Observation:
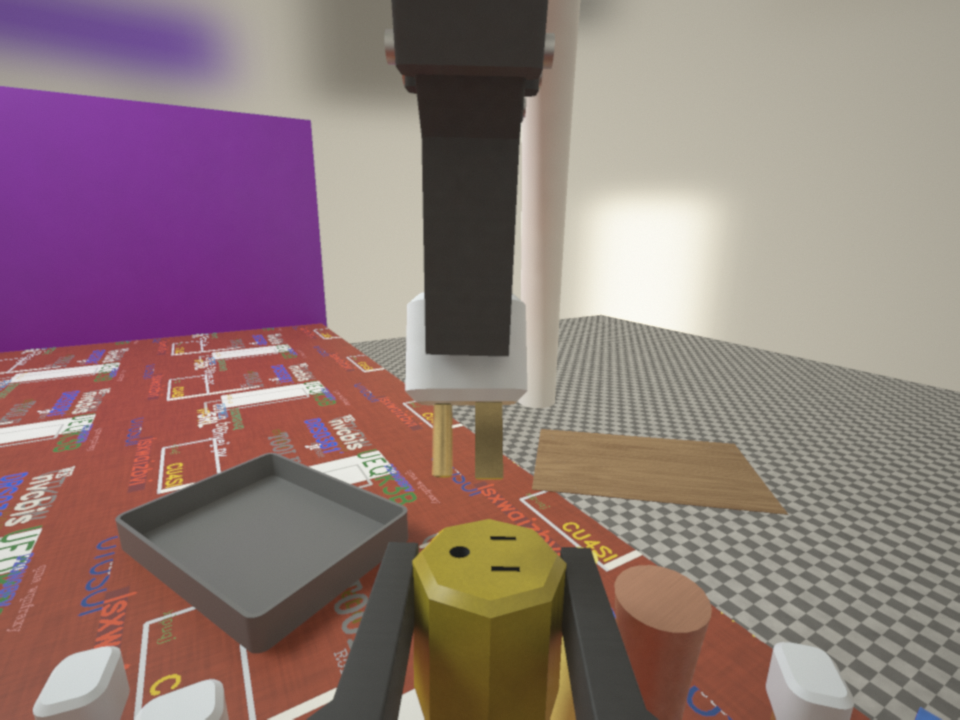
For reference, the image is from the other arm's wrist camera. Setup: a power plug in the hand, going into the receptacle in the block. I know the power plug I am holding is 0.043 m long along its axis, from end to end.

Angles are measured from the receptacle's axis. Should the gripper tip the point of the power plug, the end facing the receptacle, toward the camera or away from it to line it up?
Away from it
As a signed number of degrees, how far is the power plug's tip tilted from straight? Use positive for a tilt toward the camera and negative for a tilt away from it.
+20.2°
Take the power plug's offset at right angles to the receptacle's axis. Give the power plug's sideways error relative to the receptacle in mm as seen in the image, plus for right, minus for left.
-4 mm
